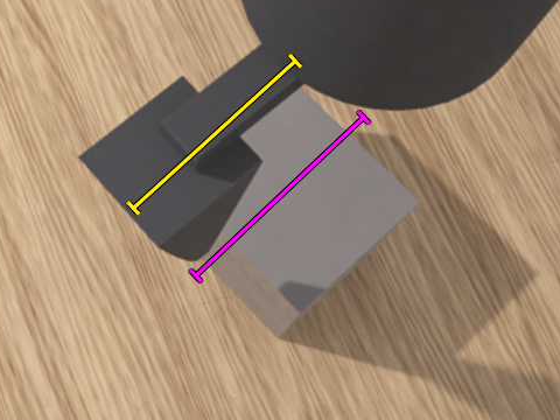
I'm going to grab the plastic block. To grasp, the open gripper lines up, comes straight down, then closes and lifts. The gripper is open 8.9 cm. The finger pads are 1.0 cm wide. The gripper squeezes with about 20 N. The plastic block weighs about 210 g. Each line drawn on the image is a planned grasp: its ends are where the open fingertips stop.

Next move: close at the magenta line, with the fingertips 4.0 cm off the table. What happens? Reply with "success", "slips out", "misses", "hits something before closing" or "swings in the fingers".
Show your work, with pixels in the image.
Open fingertips: (195, 275) and (363, 117)
Way in: clear.
The fingers overlap it by 1.2 cm from their tips.
Width at the pads: 5.9 cm
Once gripped, the pads press on it head-on.
Weight: about 210 g
Center of mass: (275, 205), 0.1 cm horizontally from the middle of where it's gripped
The pads can hold that.
Answer: success
